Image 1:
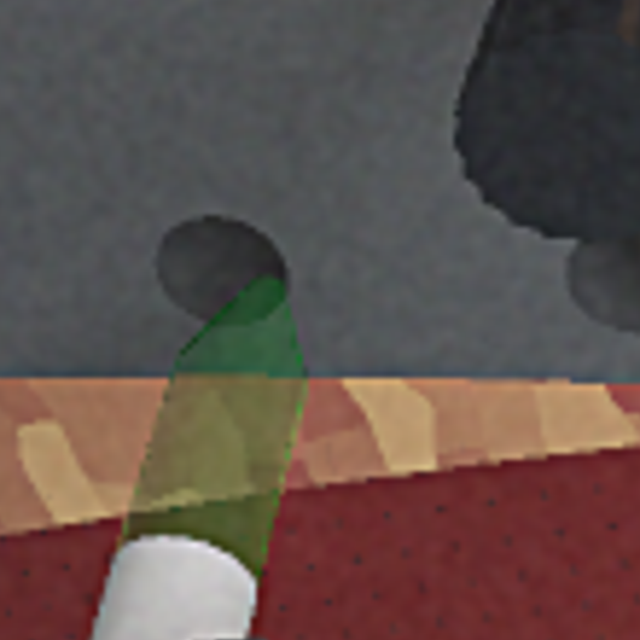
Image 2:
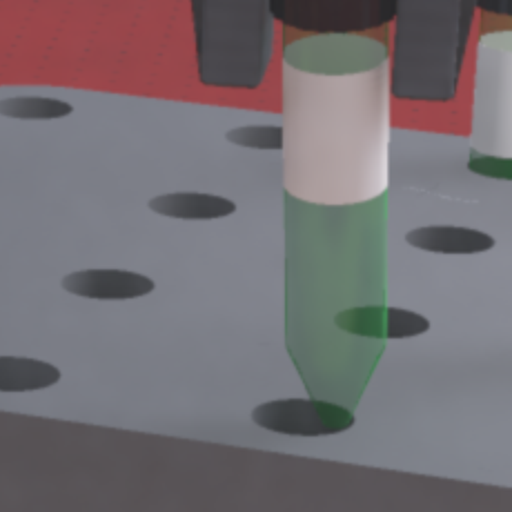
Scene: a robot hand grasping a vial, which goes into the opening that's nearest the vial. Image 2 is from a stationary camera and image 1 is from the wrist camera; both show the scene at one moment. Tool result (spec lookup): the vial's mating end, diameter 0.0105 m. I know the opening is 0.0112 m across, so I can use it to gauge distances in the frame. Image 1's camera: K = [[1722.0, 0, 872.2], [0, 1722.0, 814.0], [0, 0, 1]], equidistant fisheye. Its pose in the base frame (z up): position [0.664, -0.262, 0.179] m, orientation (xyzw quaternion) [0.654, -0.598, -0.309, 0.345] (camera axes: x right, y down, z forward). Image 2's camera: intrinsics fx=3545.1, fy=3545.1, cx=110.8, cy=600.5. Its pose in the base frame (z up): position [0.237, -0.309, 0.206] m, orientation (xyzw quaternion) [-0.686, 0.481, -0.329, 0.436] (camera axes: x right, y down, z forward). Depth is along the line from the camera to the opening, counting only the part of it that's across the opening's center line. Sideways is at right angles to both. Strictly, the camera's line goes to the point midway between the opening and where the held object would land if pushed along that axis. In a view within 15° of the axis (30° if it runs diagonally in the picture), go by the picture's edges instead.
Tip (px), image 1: x=269, y=286
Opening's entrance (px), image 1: x=221, y=272
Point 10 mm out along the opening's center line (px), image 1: x=188, y=353
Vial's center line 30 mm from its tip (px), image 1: x=178, y=603
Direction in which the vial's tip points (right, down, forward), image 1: [0.02, -0.90, 0.44]
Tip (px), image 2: x=335, y=422
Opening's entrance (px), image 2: x=302, y=417
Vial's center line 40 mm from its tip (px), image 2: x=335, y=73
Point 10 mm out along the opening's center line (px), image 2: x=307, y=328
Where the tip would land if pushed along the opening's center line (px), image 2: x=335, y=426
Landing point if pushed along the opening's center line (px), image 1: x=270, y=283
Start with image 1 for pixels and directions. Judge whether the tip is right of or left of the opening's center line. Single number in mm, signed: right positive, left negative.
4.0
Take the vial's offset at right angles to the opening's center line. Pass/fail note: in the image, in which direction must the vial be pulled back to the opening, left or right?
Left
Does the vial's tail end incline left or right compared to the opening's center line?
Right
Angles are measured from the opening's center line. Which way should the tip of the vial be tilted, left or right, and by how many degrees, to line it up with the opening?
Right, 3.0 degrees
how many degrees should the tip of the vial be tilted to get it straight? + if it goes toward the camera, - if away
-8.3°
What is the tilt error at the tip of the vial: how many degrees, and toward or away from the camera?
8.3° toward the camera
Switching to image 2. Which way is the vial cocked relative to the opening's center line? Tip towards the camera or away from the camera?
Away
